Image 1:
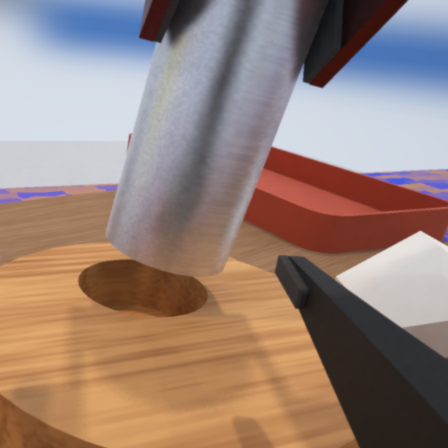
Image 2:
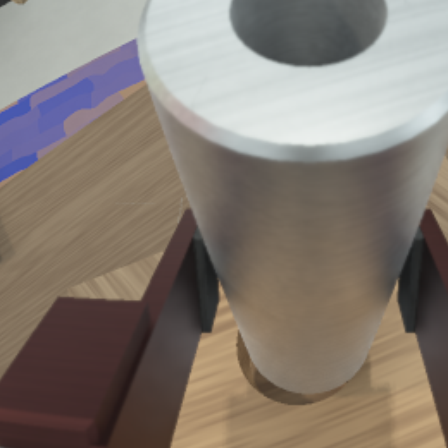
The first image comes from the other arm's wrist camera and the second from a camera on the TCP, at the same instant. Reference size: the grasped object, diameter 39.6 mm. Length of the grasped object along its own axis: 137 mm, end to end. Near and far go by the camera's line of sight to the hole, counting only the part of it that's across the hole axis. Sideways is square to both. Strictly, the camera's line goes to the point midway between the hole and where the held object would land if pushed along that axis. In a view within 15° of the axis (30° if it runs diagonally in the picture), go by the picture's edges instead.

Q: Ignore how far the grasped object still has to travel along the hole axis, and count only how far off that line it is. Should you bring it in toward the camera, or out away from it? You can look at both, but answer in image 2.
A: Out away from it
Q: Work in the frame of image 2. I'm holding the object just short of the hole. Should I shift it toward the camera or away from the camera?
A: I should shift it away from the camera.
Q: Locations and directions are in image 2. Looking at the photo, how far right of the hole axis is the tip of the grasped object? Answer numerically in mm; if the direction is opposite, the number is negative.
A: 4.2
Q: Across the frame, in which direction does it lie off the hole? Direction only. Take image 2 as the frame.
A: right
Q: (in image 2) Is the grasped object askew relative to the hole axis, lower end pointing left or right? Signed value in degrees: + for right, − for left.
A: -7
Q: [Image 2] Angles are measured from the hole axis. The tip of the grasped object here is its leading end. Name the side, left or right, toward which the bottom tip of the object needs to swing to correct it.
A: right
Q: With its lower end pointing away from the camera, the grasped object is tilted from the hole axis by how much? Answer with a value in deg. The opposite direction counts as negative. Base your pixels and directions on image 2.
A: 5
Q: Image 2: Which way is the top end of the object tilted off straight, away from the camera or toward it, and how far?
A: Toward the camera, 5 degrees
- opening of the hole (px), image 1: (142, 285)
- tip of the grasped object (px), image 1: (164, 247)
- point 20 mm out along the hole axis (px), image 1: (150, 228)
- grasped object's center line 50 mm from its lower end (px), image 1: (217, 86)
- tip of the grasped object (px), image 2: (308, 332)
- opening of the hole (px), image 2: (299, 342)
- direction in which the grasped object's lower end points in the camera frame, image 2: [0.00, 0.51, 0.86]
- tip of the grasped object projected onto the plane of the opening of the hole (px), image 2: (314, 343)
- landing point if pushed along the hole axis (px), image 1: (158, 287)
